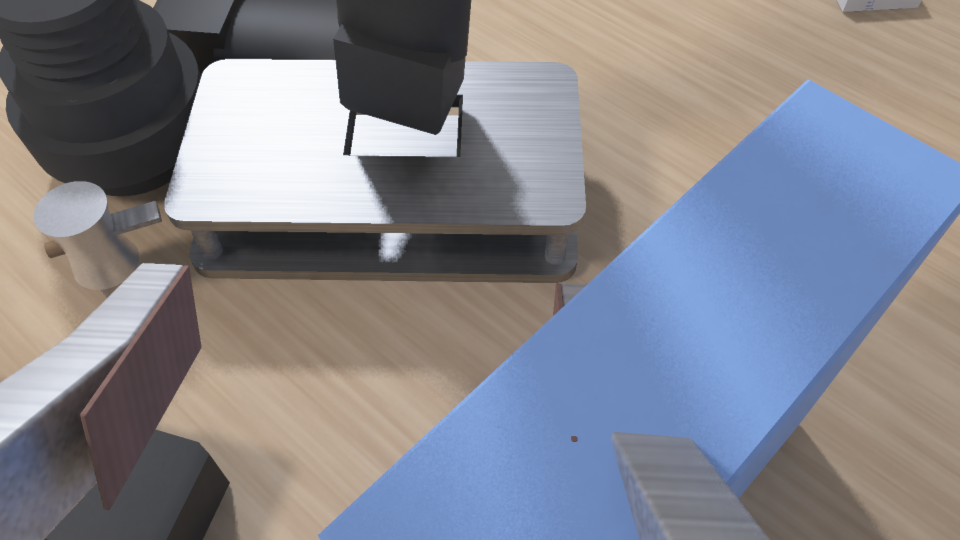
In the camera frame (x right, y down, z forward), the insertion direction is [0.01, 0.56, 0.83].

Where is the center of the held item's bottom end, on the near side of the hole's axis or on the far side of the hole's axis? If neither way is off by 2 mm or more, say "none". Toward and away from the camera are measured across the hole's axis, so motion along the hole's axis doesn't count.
Far side
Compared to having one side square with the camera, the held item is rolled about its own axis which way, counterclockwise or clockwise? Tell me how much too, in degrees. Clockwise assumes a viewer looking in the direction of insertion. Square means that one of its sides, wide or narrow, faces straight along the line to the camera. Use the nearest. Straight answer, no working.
Clockwise, 20 degrees
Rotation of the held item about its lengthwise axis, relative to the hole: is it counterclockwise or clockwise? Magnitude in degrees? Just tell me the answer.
Clockwise, 16 degrees
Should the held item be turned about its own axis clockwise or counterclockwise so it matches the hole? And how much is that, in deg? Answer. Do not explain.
Counterclockwise, 16 degrees
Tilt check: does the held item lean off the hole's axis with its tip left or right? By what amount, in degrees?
Left, 4 degrees
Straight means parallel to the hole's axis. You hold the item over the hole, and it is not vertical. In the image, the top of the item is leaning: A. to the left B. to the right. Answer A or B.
B
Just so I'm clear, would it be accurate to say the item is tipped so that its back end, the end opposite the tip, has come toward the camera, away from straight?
Yes
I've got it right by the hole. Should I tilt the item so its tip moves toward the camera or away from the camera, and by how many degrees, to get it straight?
Tip toward the camera, 4°
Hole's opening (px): (404, 124)
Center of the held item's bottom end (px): (402, 98)
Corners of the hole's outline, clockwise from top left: (355, 96), (458, 97), (456, 153), (347, 152)
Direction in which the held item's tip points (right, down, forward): [-0.07, 0.52, 0.85]
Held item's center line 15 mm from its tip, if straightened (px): (397, 49)
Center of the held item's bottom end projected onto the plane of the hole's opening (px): (404, 112)
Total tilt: 5 degrees
